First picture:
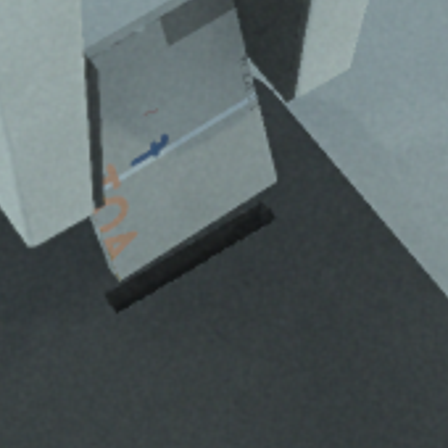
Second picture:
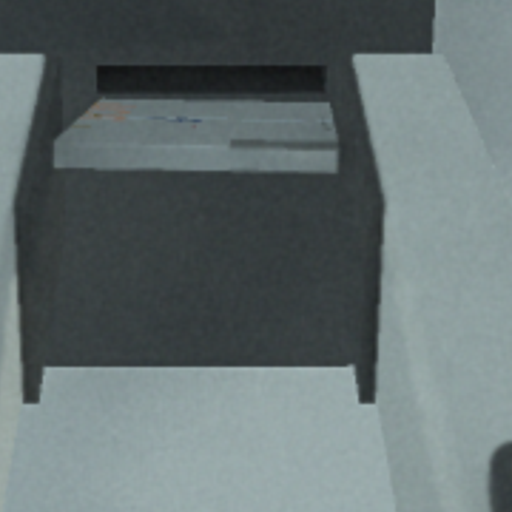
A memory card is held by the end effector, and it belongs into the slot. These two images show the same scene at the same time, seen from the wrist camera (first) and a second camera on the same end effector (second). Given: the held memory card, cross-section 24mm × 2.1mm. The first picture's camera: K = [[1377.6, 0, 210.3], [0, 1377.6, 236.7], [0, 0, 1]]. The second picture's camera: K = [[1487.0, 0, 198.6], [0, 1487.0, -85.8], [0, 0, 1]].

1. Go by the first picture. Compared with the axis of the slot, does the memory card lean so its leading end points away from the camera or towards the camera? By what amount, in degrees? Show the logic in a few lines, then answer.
Leading end at (195, 226)
30 mm back along its center line: (137, 41)
If it were straight, that would be at (205, 88)
The difference has a component of 53.1 px away from the camera
At about 7.57 px/mm, that's 53.1 / 7.57 = 7.0 mm
Its tail end leans asin(7.0 / 30) = 13° that way, so its leading end points towards the camera
=> towards, 13 deg
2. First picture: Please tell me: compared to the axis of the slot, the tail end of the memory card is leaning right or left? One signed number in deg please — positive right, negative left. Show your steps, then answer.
Leading end at (195, 226)
30 mm back along its center line: (137, 41)
If it were straight, that would be at (205, 88)
The difference has a component of 72.2 px left
At about 9.28 px/mm, that's 72.2 / 9.28 = 7.8 mm
Its tail end leans asin(7.8 / 30) = 15° that way, so its leading end points right
=> -15
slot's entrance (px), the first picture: (191, 255)
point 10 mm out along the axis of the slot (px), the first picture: (194, 217)
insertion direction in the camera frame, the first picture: [-0.04, 0.48, 0.88]
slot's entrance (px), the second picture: (210, 79)
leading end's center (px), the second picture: (214, 110)
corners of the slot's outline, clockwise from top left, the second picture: (96, 66), (325, 66), (324, 92), (96, 92)
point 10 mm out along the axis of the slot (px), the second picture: (211, 122)
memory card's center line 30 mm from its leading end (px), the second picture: (196, 154)
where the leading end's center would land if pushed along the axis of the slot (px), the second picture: (213, 79)
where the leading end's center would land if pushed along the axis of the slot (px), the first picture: (193, 254)
